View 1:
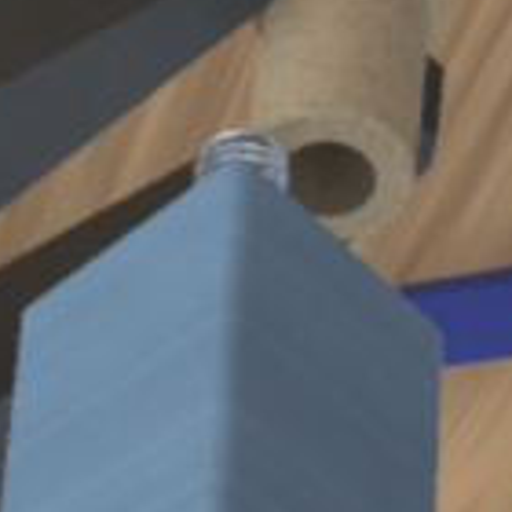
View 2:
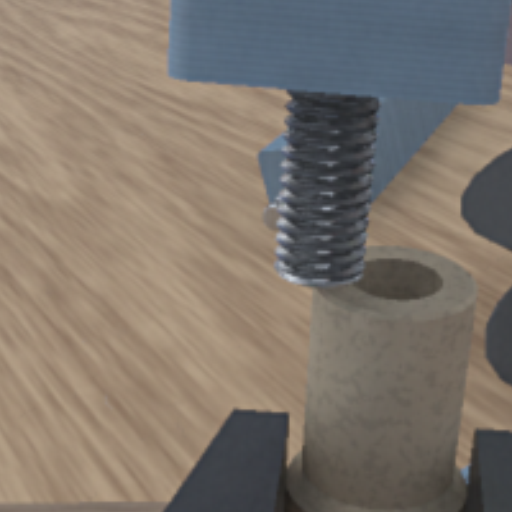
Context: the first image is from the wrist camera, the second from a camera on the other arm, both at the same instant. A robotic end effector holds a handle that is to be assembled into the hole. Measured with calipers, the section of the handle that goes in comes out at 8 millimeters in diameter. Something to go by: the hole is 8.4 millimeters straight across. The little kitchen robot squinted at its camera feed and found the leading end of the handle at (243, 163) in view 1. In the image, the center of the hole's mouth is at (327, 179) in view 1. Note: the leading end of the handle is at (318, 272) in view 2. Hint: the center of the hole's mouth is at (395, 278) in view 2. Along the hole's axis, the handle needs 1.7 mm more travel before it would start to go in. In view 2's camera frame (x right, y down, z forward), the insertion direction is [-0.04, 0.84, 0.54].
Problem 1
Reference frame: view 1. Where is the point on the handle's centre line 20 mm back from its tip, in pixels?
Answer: (230, 337)

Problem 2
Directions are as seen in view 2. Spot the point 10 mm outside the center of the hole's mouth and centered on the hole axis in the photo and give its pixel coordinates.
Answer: (406, 173)

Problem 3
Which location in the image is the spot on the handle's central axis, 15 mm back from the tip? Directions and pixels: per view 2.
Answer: (333, 101)

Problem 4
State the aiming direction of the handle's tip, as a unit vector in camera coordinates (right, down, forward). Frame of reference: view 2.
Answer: [-0.06, 0.87, 0.48]

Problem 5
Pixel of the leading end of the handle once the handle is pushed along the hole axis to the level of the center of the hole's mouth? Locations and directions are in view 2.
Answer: (317, 289)

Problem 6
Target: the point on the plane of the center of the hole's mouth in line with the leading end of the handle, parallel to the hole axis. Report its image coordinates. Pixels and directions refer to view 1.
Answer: (245, 149)

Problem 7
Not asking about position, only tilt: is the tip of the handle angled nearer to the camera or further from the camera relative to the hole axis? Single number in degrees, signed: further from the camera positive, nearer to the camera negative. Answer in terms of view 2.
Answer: -4

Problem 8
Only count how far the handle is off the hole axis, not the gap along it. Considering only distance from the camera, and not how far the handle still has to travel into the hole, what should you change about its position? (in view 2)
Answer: Move it farther from the camera

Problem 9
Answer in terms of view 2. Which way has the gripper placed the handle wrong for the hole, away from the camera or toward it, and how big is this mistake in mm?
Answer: Toward the camera, 3.3 mm.

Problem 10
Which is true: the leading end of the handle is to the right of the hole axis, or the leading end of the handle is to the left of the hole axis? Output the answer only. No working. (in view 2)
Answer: Left

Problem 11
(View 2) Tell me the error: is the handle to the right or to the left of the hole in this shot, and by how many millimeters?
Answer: To the left, 6.8 millimeters

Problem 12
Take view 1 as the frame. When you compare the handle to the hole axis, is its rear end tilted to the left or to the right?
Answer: Right

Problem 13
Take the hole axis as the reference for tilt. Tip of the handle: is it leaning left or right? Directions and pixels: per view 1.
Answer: Left.

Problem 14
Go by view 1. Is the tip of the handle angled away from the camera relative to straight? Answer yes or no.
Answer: yes

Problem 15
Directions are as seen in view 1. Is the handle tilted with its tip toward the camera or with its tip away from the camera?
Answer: It's tilted 2° with its tip away from the camera.
